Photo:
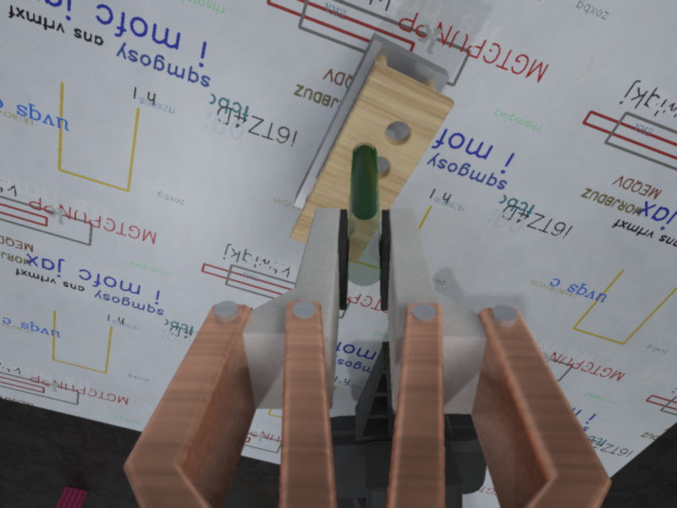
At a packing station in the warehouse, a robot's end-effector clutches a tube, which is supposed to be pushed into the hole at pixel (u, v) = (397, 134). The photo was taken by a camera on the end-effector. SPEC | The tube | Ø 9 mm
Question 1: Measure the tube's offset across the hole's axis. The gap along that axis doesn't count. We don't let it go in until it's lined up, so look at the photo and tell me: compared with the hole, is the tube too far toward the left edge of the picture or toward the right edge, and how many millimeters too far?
Toward the left edge, 13.1 mm

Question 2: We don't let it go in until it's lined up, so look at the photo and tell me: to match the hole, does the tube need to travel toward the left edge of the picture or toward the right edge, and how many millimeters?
Toward the right edge, 13.1 mm

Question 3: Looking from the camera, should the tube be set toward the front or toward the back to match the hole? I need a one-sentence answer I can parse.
It should be set toward the back.

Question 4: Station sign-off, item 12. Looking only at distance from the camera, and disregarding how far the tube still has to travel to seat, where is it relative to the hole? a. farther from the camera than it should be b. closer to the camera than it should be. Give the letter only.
b

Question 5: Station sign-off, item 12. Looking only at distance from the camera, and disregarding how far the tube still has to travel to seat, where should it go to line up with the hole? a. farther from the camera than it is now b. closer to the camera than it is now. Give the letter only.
a
